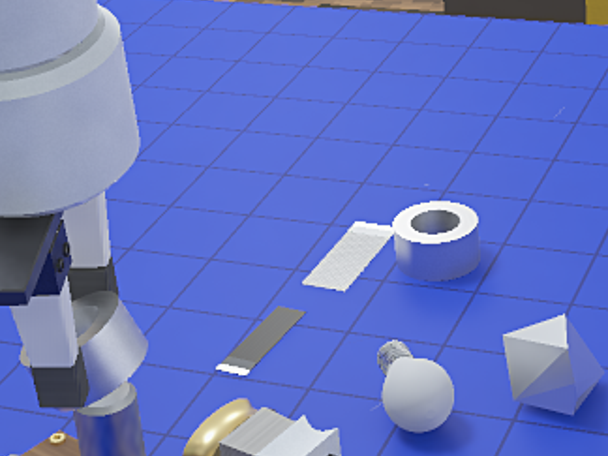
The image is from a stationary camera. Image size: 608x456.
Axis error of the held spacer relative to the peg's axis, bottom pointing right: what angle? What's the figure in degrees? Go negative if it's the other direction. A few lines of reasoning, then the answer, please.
Bottom at [99, 372]
10 mm back along its center line: [84, 350]
If it were straight, that would be at [95, 347]
The difference has a component of 11.5 px left
At about 2.99 px/mm, that's 11.5 / 2.99 = 3.8 mm
Its rear end leans asin(3.8 / 10) = 22° that way, so its bottom points right
Final answer: 22
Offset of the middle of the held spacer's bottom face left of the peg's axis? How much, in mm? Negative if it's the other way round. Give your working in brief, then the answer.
Bottom at [99, 372], peg at [103, 391]
Gap along the axis ≈ 7.7 mm
Pushed straight on, it lands at [102, 391]
Its miss has a component of 0.4 px left
Scale that way ≈ 2.96 px/mm
Offset = 0.4 / 2.96 = 0.1 mm
Final answer: 0.1
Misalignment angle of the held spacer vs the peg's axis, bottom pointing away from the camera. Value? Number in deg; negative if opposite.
-6
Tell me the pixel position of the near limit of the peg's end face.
[105, 406]
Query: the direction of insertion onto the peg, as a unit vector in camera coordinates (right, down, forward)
[0.09, 0.93, 0.35]
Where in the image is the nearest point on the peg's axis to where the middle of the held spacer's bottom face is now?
[99, 372]
